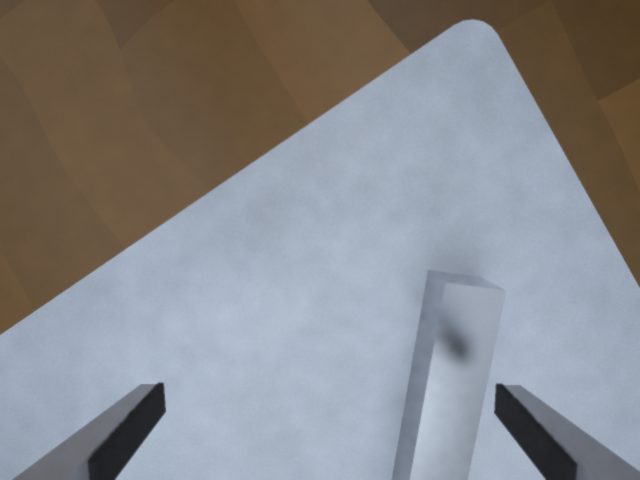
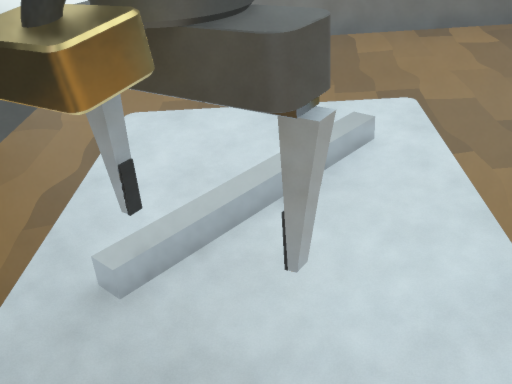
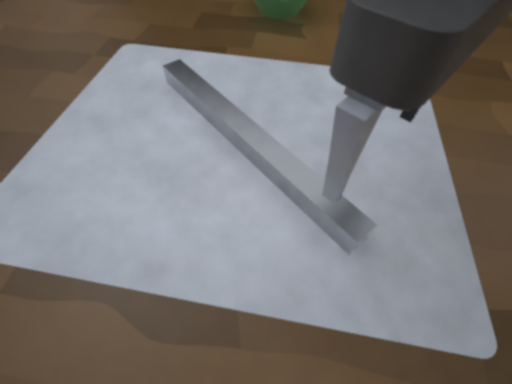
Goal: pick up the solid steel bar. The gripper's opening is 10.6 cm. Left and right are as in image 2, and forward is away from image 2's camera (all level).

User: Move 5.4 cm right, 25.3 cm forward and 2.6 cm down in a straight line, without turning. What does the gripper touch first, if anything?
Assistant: The solid steel bar
